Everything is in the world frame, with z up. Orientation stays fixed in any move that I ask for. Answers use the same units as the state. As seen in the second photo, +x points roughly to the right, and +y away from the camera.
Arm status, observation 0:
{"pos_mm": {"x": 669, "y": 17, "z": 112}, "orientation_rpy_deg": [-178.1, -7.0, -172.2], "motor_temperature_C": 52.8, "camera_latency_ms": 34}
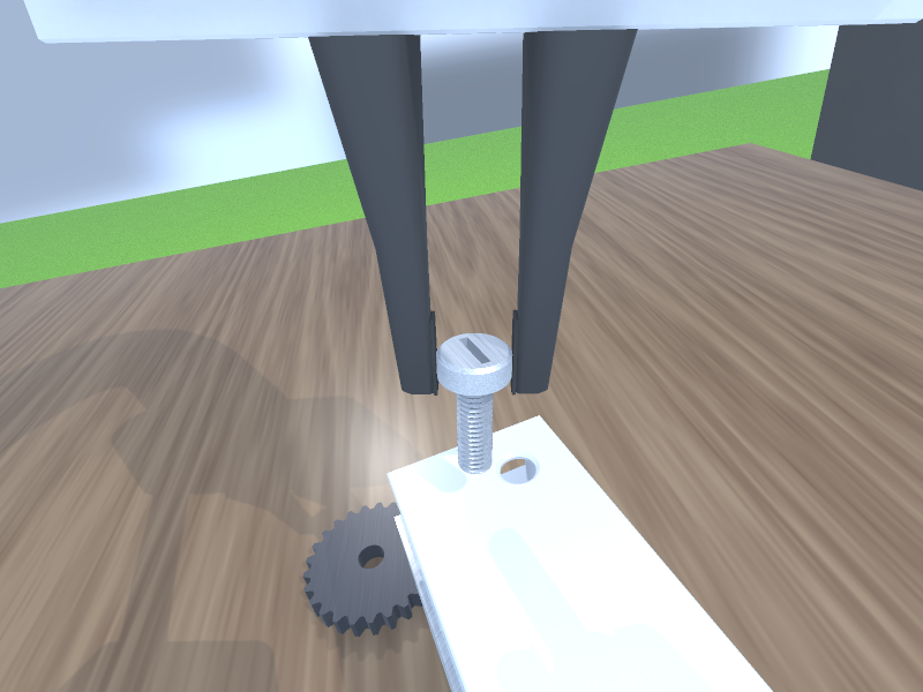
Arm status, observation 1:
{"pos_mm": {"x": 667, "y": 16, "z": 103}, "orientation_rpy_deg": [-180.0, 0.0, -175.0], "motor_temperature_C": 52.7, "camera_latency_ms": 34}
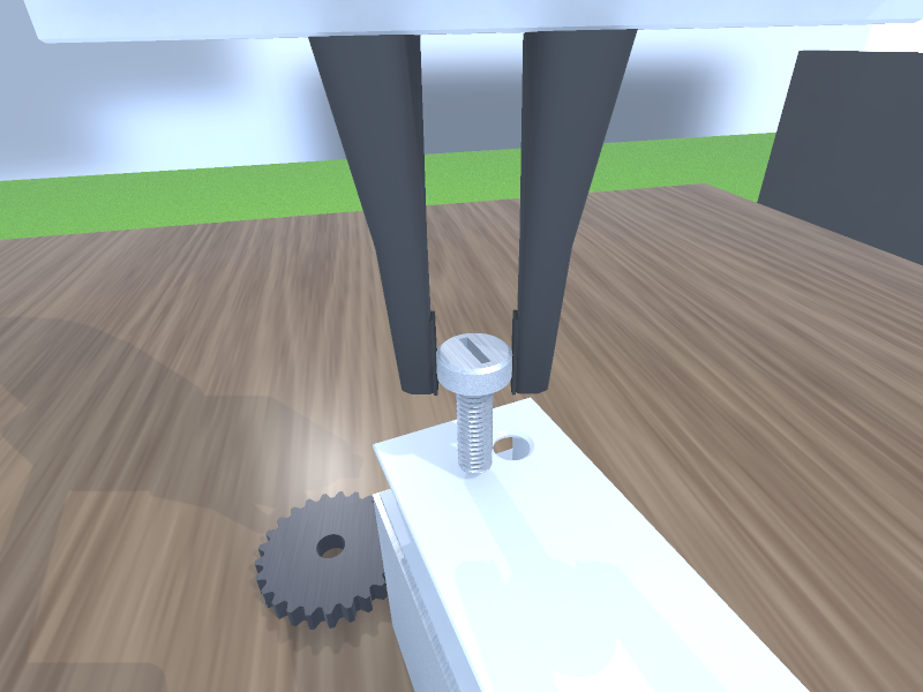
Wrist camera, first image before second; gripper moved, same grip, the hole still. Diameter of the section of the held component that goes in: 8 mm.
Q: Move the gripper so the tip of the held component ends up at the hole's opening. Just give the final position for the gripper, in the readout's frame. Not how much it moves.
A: {"x": 675, "y": 26, "z": 100}
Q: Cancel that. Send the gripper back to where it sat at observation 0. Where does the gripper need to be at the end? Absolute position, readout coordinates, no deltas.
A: {"x": 669, "y": 17, "z": 112}
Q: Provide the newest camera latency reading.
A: 34 ms
